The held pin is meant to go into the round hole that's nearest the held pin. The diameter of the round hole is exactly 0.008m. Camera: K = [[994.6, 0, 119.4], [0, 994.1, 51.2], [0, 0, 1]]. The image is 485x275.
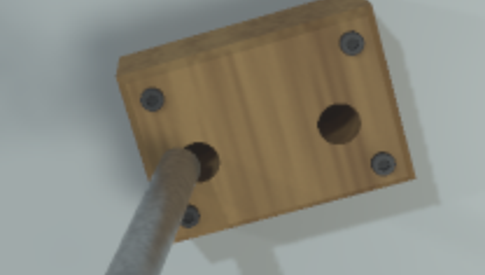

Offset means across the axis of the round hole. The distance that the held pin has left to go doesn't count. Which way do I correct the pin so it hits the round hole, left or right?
right
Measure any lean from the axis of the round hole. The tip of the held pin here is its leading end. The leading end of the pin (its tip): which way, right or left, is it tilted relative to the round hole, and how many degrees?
Right, 13°
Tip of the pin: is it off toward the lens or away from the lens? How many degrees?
Toward the lens, 7°
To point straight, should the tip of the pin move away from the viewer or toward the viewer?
away
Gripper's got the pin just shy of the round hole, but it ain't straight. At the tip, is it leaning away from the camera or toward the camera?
Toward
